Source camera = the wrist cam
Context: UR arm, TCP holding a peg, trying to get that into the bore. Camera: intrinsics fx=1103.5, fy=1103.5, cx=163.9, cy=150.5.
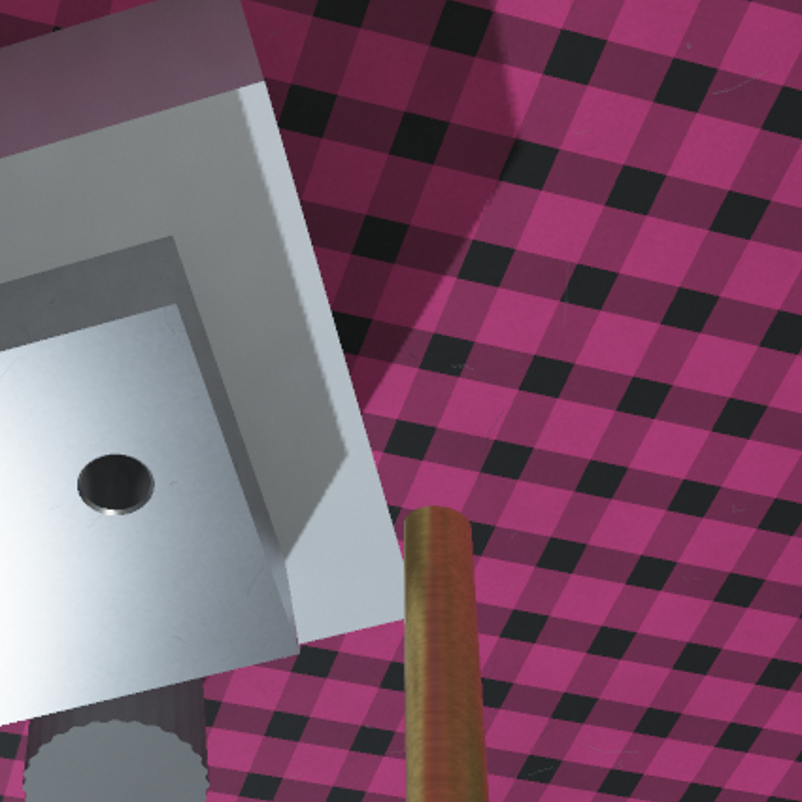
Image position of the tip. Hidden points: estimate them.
(437, 527)

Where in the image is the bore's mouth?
(115, 485)

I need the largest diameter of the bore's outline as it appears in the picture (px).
70 px

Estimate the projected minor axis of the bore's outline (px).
55 px

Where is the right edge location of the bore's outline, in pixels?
(150, 480)

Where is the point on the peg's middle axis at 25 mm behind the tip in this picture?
(445, 753)

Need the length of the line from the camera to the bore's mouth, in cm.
13.6 cm

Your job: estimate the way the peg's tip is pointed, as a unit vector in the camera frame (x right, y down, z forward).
[0.17, -0.56, 0.81]

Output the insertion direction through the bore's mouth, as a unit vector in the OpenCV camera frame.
[-0.02, -0.40, 0.92]

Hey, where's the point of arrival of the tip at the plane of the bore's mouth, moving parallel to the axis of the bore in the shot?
(419, 475)

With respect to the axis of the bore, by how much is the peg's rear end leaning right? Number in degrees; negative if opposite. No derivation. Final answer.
-13

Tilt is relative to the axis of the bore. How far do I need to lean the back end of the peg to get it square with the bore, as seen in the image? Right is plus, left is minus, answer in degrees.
13°

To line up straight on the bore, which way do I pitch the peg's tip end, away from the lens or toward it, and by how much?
Away from the lens, 9°

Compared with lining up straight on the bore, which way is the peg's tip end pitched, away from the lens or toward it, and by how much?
Toward the lens, 9°

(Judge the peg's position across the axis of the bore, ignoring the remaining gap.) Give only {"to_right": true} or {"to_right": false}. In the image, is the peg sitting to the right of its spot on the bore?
{"to_right": true}

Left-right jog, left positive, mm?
35.6 mm
